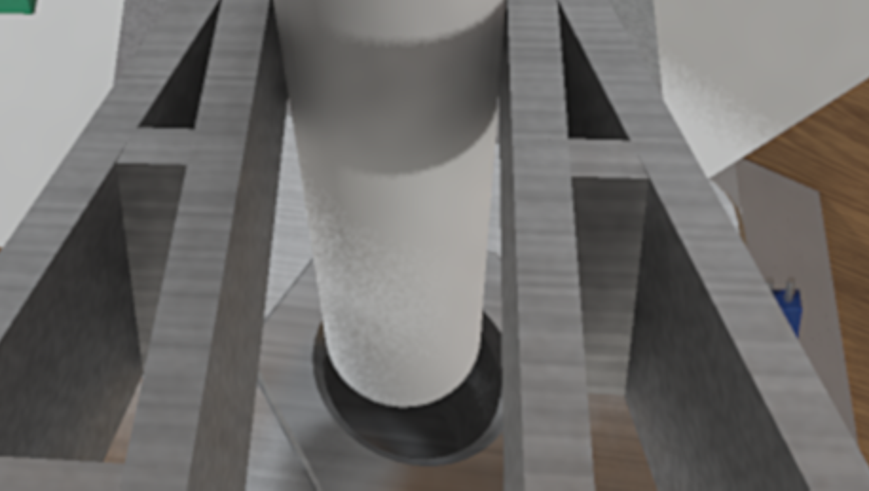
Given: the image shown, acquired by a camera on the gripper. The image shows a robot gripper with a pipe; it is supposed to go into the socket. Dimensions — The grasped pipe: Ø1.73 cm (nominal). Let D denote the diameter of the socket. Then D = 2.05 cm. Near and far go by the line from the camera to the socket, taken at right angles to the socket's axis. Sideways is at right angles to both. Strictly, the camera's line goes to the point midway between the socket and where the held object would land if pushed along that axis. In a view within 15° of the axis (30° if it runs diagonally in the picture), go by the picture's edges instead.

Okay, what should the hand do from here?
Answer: Tilt the pipe's tail end 8 degrees right and 14 degrees to the far side, pivoting on its leading end. Move the pipe 3.0 mm right and 2.2 mm to the near side. Then push it straight in.
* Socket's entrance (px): (414, 368)
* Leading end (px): (402, 331)
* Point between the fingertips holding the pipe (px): (392, 16)
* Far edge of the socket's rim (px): (446, 298)
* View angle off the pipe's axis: 19 degrees
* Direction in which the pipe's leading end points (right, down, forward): [0.14, 0.47, 0.87]
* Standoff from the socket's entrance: 2.5 mm
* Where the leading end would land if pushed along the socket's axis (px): (397, 342)
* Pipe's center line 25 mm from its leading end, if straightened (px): (453, 216)
